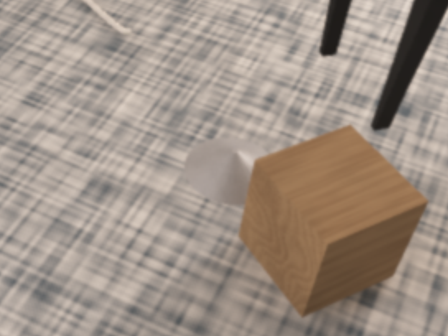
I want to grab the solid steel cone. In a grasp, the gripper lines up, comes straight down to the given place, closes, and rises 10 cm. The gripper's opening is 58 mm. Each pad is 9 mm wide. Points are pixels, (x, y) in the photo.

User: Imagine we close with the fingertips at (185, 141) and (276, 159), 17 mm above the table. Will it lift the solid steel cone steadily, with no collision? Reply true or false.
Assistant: false
